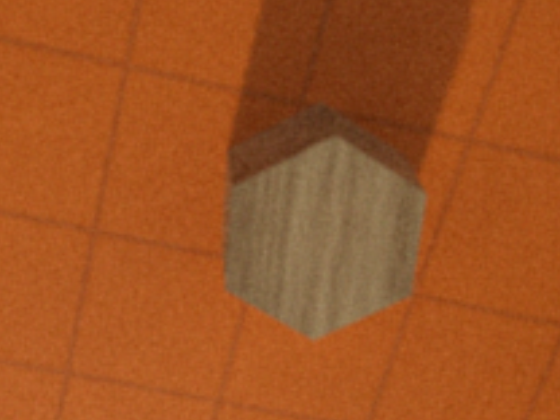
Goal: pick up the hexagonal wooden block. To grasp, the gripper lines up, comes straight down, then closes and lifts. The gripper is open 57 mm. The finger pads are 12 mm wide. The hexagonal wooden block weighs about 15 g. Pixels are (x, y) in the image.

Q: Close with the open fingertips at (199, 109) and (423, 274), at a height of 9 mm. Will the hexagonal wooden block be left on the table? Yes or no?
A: No
